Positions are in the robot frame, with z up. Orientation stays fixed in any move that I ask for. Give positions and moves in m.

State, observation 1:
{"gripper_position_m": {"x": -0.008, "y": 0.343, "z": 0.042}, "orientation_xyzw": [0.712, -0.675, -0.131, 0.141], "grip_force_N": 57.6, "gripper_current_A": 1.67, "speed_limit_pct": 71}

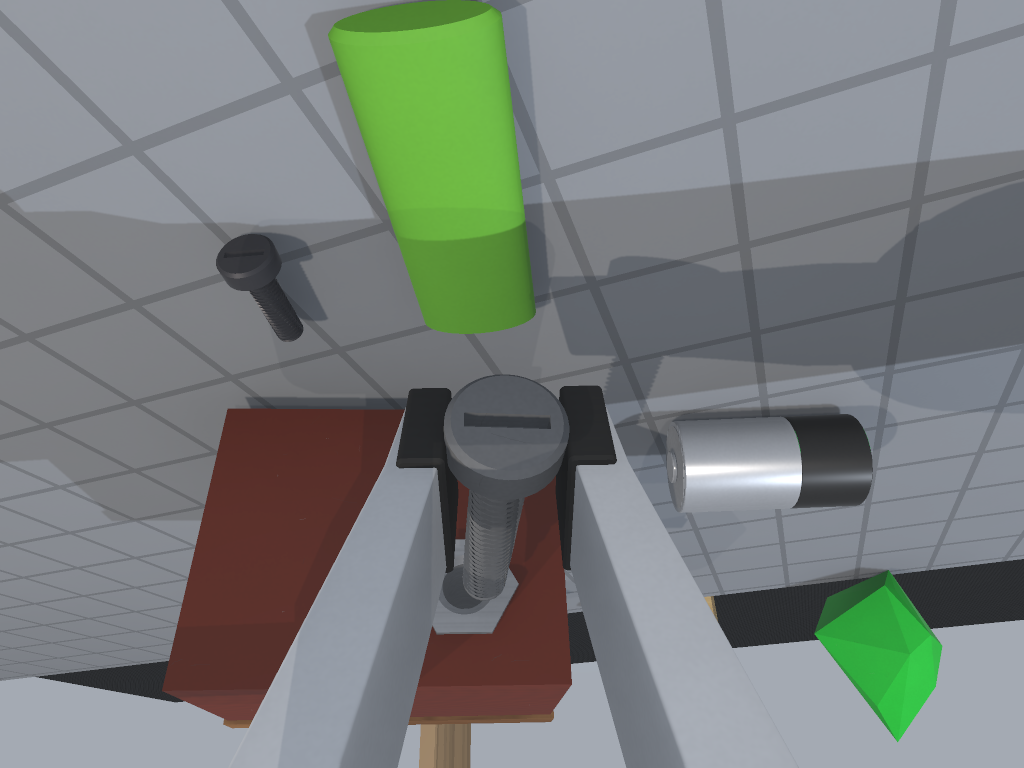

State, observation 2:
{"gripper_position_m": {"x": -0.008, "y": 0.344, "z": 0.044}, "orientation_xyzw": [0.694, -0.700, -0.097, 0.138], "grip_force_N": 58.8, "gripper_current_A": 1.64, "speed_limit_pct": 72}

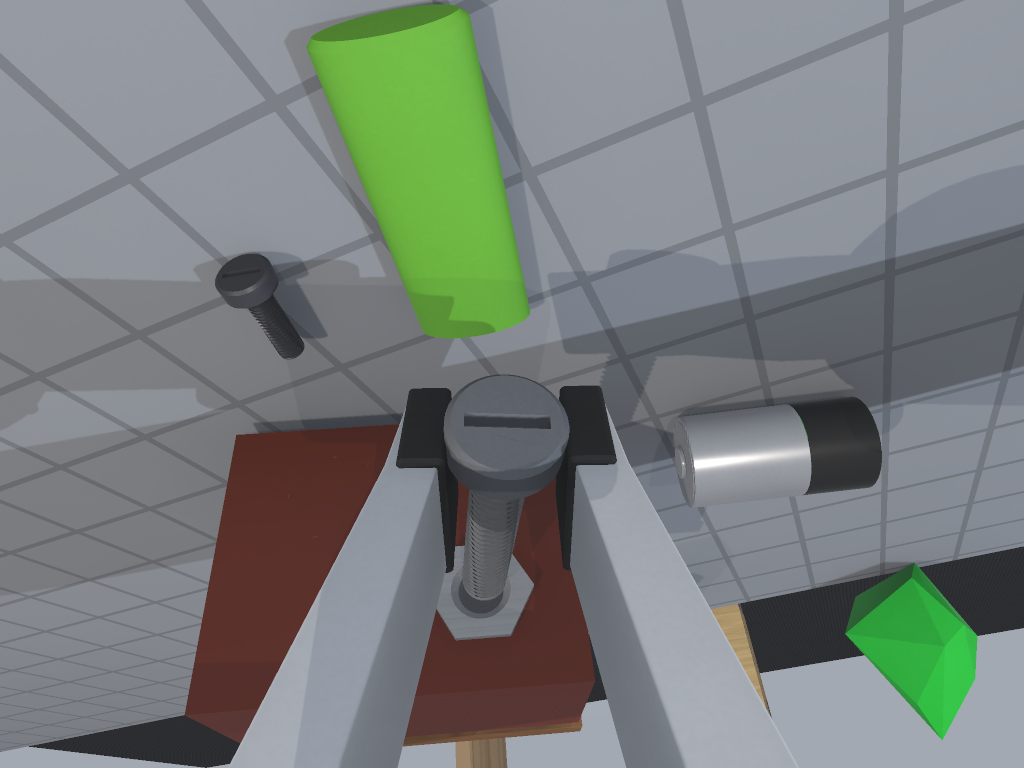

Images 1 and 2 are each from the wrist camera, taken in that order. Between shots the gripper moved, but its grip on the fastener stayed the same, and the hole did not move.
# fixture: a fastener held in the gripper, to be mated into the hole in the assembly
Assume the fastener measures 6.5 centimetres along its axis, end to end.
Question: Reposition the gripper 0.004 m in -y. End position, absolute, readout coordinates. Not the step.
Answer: {"x": -0.008, "y": 0.340, "z": 0.044}
